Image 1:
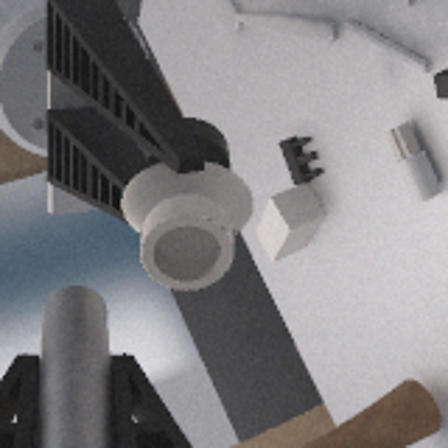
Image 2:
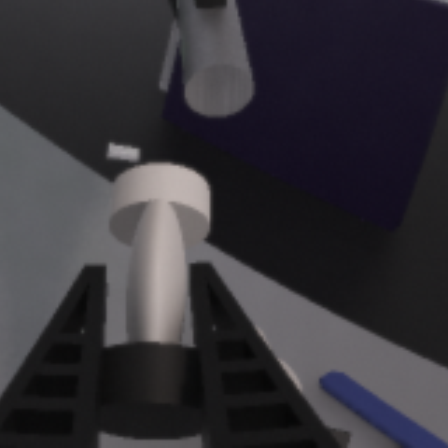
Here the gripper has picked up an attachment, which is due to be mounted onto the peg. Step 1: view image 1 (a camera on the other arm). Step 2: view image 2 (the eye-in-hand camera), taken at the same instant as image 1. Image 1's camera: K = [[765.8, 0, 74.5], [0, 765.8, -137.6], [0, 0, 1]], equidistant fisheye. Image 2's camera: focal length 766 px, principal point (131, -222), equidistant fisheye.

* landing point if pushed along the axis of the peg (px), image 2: (160, 177)
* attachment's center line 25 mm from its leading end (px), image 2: (157, 279)
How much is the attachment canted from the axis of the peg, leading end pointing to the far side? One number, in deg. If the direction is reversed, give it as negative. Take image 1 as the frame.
2
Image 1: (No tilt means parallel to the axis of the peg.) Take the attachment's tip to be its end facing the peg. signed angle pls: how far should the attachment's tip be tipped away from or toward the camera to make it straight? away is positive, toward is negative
-2°
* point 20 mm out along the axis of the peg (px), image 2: (228, 151)
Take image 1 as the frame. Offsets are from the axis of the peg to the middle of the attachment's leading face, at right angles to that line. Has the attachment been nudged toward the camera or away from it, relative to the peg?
Toward it
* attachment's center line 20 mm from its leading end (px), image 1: (187, 215)
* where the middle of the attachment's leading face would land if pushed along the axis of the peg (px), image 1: (189, 263)
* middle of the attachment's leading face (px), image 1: (187, 254)
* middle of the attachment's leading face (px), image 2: (160, 191)
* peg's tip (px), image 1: (75, 311)
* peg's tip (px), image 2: (219, 91)
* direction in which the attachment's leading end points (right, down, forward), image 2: [0.06, -0.40, 0.91]
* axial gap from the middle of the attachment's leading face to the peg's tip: 4.8 mm
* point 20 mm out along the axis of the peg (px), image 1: (75, 271)
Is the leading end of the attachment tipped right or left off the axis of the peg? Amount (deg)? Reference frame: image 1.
left, 8°
